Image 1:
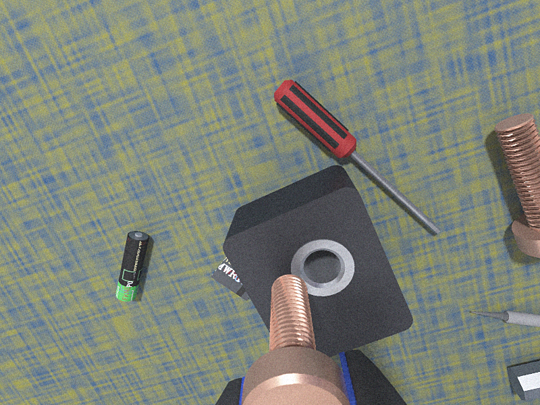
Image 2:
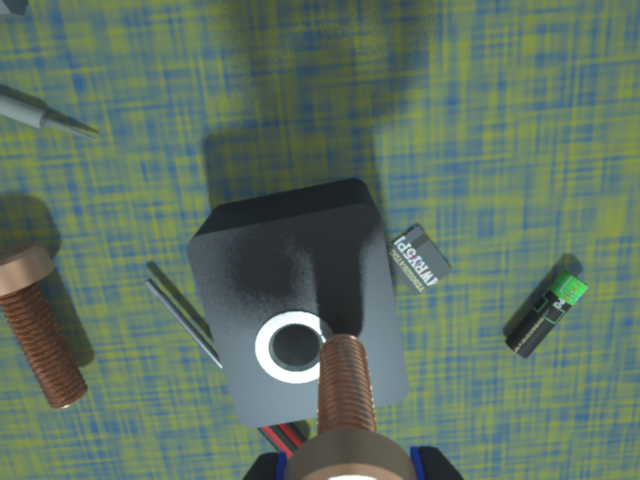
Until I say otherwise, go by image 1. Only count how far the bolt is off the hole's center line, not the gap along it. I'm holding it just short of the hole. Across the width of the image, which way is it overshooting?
To the left.
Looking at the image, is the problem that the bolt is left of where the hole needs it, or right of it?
It's left of it.
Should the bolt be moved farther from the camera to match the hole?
No
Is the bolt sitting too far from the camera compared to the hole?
Yes
